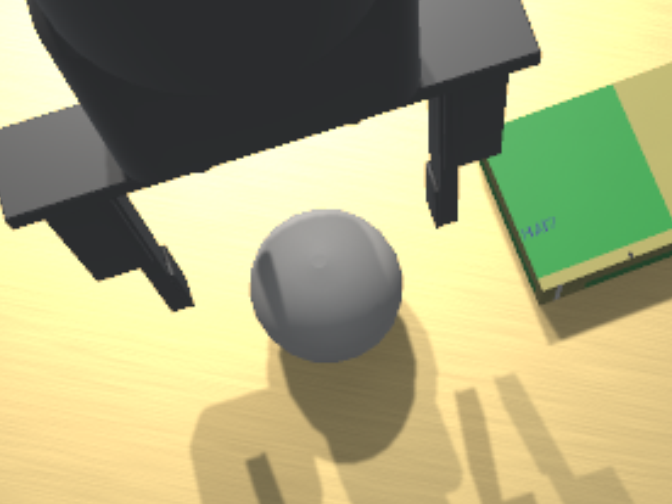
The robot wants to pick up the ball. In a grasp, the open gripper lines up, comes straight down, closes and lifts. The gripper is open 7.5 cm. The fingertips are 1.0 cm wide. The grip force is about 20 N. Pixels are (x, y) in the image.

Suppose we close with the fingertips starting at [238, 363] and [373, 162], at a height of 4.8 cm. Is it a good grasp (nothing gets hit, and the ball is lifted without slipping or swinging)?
No.
